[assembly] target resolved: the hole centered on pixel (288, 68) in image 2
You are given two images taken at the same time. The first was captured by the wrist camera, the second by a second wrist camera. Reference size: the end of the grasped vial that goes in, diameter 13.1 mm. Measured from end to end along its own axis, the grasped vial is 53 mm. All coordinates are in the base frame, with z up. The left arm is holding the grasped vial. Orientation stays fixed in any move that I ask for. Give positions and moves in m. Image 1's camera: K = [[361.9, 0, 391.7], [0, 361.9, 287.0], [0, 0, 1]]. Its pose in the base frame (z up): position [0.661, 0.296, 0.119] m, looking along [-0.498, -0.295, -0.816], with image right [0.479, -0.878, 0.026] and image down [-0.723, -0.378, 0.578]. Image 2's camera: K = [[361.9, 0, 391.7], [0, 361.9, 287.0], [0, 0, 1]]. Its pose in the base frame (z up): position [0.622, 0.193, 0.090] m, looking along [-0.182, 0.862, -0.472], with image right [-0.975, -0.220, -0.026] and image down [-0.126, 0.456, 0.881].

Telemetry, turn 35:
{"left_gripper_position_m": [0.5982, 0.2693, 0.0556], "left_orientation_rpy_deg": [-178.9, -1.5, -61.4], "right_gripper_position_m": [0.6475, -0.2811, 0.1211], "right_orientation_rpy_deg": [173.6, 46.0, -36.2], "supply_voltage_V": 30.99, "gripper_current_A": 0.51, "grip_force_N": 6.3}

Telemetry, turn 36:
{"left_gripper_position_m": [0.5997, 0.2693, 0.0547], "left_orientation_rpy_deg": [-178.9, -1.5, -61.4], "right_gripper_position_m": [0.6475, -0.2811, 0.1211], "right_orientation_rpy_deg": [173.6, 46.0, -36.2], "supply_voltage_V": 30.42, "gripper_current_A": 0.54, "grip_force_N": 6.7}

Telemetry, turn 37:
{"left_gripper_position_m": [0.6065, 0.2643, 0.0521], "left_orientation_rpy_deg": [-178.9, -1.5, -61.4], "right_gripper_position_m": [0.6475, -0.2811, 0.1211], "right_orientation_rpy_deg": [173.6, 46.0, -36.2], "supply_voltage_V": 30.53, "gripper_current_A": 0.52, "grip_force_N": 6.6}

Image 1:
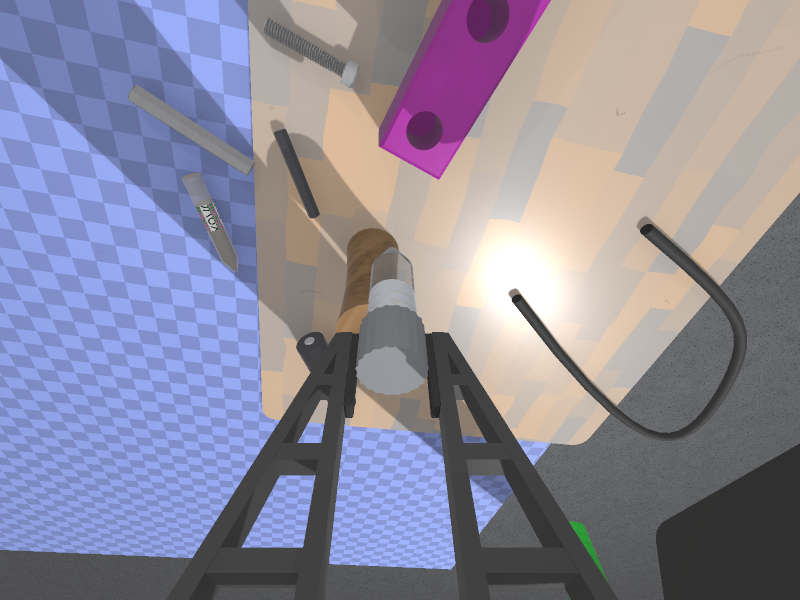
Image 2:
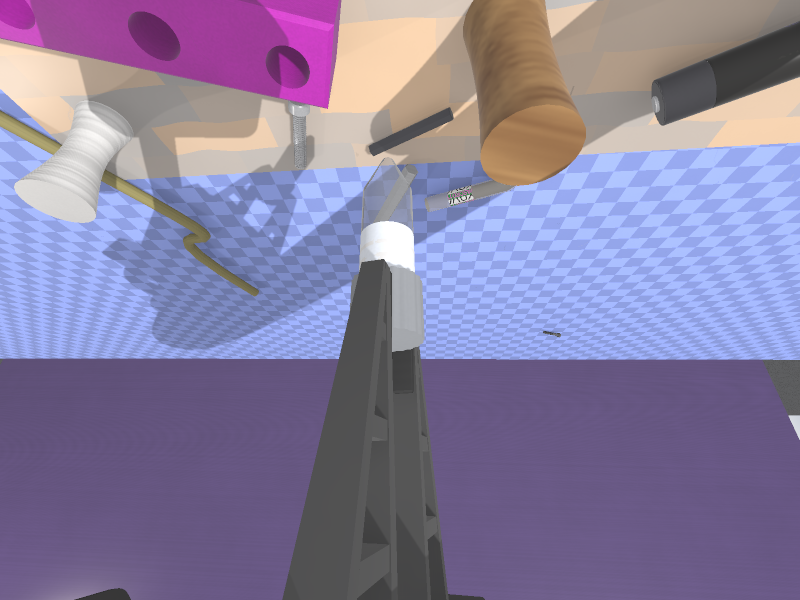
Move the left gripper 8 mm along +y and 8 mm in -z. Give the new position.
[0.6065, 0.2723, 0.0441]
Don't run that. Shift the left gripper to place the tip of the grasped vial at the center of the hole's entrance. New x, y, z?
[0.6396, 0.2675, 0.0158]
